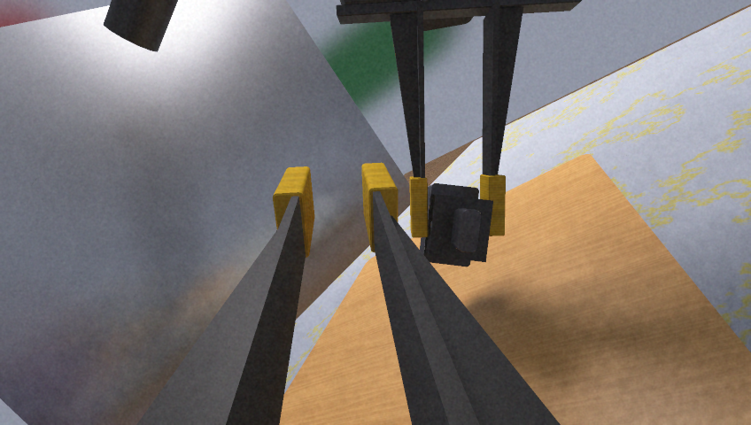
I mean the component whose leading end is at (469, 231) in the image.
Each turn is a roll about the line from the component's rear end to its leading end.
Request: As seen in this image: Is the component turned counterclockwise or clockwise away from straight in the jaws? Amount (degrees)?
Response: clockwise, 8 degrees
